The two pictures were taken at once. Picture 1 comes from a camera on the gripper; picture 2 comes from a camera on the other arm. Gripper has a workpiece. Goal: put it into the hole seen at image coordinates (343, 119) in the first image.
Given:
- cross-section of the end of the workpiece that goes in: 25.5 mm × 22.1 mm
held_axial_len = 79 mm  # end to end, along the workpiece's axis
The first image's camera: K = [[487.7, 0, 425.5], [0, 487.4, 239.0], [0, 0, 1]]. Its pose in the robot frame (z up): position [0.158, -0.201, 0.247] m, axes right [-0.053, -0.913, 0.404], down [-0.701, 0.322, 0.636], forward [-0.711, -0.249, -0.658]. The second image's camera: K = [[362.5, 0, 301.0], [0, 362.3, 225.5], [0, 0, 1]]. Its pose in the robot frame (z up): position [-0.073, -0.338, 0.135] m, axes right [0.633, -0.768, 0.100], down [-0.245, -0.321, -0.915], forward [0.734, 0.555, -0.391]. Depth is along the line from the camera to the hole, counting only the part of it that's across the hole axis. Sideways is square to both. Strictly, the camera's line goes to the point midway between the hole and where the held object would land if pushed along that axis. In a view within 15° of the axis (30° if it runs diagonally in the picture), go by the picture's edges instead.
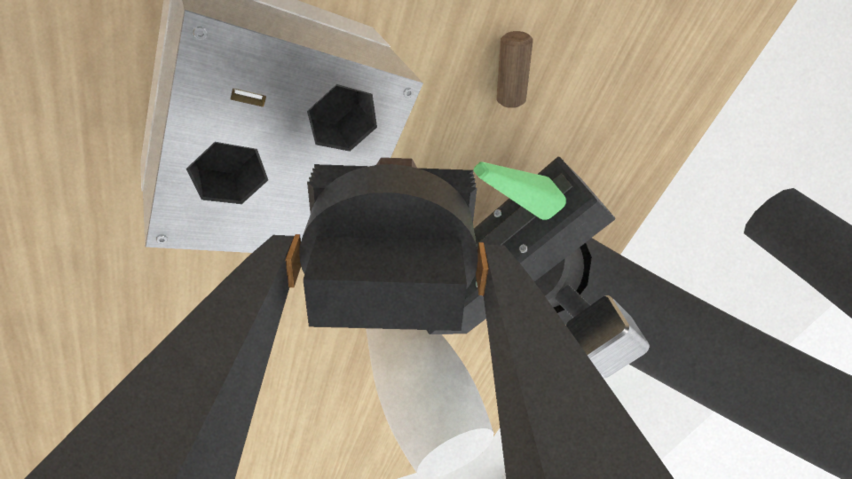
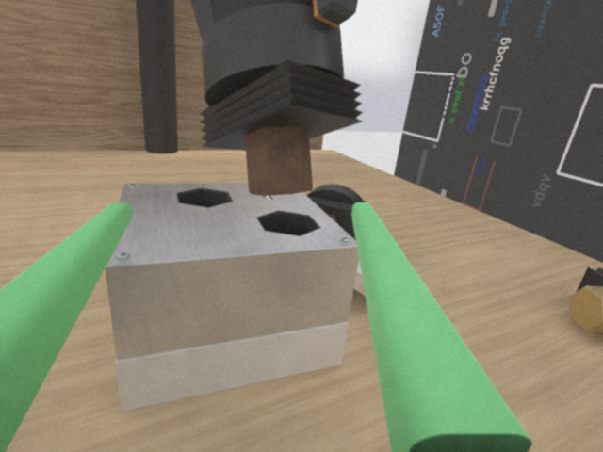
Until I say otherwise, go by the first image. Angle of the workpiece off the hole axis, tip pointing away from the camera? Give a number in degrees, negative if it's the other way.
19

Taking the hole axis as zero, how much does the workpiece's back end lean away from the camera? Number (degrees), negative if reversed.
-19

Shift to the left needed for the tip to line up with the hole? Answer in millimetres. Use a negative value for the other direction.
5

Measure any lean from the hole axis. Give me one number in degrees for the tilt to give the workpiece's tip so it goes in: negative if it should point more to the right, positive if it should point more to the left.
+17°

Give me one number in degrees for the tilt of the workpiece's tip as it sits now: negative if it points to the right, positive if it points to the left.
-17°

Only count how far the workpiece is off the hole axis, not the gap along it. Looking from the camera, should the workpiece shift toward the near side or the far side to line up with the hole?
Near side

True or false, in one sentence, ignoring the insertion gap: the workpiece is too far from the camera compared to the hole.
True, it is too far from the camera.

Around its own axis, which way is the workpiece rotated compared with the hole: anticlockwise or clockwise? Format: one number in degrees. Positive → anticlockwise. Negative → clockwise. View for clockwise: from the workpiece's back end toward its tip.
22
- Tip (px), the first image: [396, 180]
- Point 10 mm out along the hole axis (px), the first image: [350, 131]
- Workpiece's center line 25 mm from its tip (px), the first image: [393, 211]
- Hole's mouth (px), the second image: [288, 222]
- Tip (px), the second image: [281, 192]
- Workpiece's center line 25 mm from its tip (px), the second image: [276, 128]
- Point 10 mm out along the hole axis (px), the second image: [290, 202]
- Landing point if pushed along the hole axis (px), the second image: [277, 243]
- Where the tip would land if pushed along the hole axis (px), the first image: [378, 153]

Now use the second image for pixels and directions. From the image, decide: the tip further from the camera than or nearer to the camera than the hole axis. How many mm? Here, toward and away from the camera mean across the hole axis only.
Nearer, 24 mm
